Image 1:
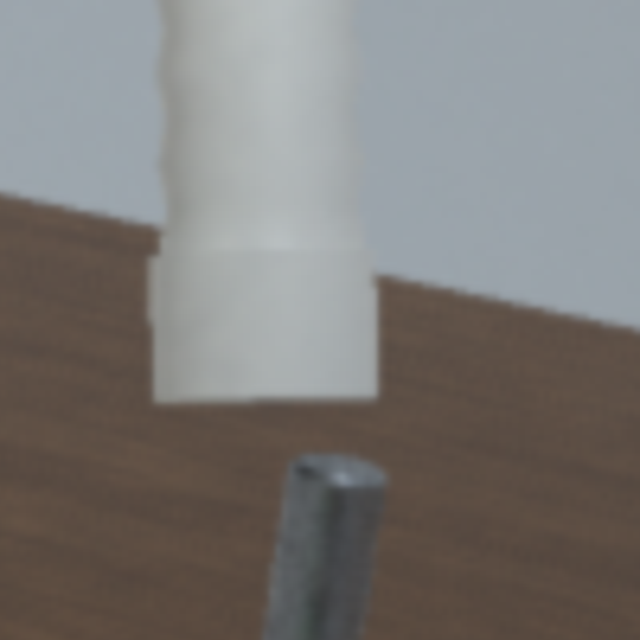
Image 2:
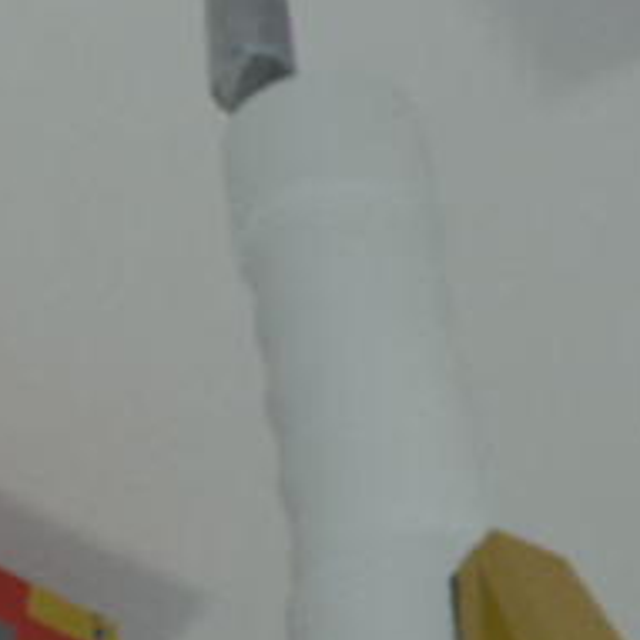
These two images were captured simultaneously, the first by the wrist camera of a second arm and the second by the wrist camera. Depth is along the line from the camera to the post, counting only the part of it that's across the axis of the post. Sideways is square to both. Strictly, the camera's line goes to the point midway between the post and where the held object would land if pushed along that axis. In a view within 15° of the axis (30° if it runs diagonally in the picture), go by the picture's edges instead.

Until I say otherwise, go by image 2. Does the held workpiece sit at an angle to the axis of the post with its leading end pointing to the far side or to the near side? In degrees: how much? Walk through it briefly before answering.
If it were straight, the held workpiece would be seen about 31° from end-on
It's seen about 47° from end-on
Its rear end leans 47 - 31 = 16° to the far side, so its leading end points to the near side
Answer: 16° to the near side
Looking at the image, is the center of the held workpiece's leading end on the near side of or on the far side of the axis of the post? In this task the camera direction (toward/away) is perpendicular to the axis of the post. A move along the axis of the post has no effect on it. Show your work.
Image 2: leading end at (321, 140), post at (253, 85)
Image 1: leading end at (265, 401), post at (338, 465)
Let g be the gap along the axis, d the offset away from image 2's camera, and s the offset to the right in image 2
s ≈ 4.4 mm
In image 2 it looks 4.5 mm out along the axis: 0.49 g + 0.87 d - 0.02 s = 4.5
In image 1 it looks 3.7 mm out along the axis: 0.97 g + 0.21 d - 0.11 s = 3.7
Solving: g = 3.6 mm, d = 3.2 mm
Answer: far side
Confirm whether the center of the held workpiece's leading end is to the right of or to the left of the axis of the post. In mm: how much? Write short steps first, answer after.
Leading end at (321, 140), post at (253, 85)
Gap along the axis ≈ 3.6 mm
Pushed straight on, it lands at (318, 116)
Its miss has a component of 60.3 px right
Scale that way ≈ 13.59 px/mm
Offset = 60.3 / 13.59 = 4.4 mm
Answer: 4.4 mm right
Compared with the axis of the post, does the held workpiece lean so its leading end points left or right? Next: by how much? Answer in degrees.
2° left
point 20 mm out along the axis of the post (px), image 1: (381, 185)
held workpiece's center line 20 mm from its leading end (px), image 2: (362, 355)
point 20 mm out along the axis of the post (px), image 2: (268, 232)
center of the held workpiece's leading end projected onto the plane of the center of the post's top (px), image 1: (257, 450)
